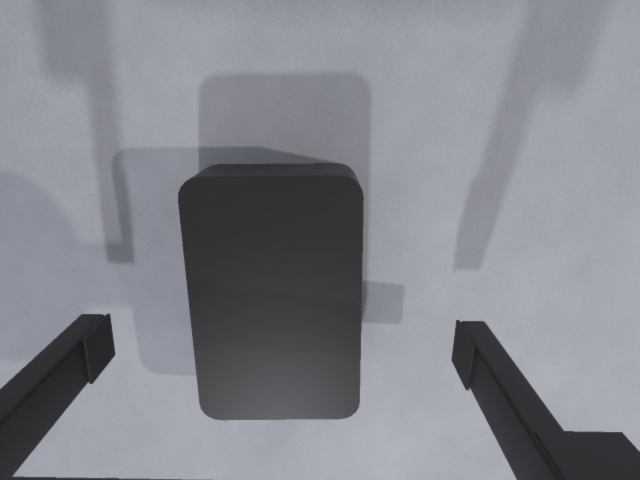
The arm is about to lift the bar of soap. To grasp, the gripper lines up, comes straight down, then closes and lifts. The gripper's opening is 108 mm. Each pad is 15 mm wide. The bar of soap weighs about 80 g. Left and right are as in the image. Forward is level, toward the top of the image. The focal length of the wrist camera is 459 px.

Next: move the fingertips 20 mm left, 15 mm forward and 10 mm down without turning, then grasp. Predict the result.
It's held firmly, and lifts cleanly.

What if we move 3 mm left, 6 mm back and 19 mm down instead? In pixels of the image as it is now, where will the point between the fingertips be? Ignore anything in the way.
(280, 324)

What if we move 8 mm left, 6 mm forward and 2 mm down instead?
(258, 318)
